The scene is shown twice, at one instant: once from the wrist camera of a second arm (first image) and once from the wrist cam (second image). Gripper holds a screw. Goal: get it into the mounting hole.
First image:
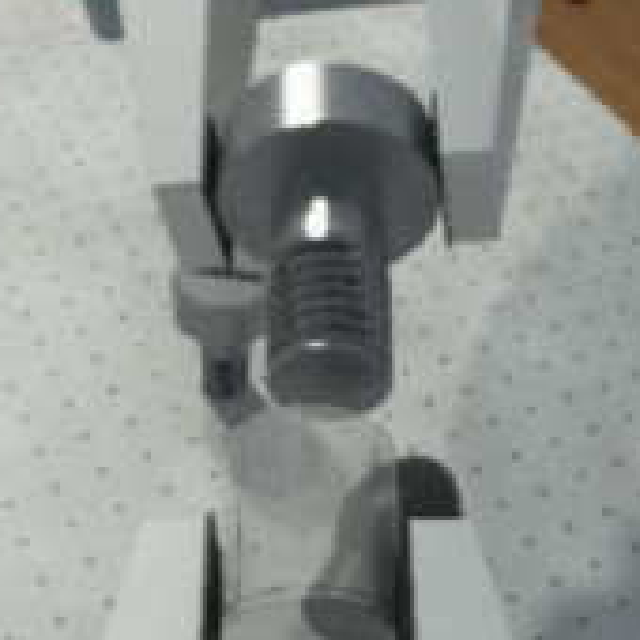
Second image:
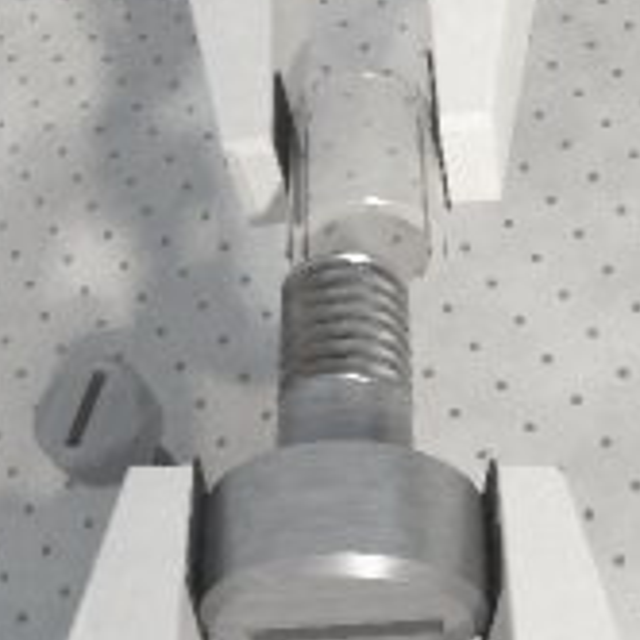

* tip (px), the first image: (329, 386)
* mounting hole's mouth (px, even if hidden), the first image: (308, 452)
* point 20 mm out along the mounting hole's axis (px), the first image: (308, 323)
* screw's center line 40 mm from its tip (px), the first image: (328, 161)
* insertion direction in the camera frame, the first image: [0.00, 0.90, -0.43]
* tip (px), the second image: (345, 288)
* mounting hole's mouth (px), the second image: (367, 255)
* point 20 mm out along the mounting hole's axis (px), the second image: (370, 383)
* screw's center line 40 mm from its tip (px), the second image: (344, 585)
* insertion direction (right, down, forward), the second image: [0.00, -0.91, 0.41]
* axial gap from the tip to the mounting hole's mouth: 0.76 cm
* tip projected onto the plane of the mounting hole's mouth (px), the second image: (344, 242)
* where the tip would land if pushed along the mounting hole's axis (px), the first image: (329, 438)

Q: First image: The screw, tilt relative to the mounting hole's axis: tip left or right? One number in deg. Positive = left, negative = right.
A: 1

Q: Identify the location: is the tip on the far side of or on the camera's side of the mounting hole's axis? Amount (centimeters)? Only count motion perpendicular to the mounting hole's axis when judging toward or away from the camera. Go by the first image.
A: camera's side, 0.29 cm

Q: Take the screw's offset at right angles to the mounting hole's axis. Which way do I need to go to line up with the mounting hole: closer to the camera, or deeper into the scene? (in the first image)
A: Deeper into the scene.
